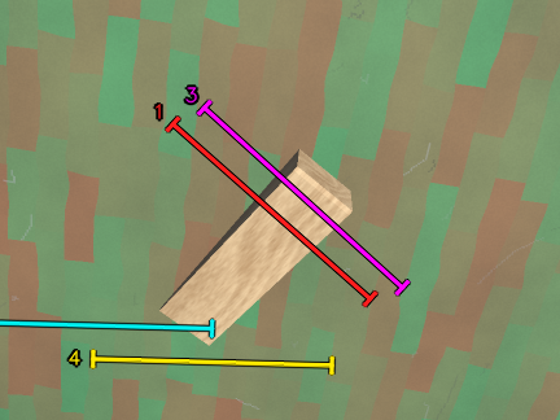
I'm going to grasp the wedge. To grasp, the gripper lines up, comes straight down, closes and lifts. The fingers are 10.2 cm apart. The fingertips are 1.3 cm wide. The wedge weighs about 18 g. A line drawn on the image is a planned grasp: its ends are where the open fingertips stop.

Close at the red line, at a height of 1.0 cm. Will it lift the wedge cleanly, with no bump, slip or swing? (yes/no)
yes
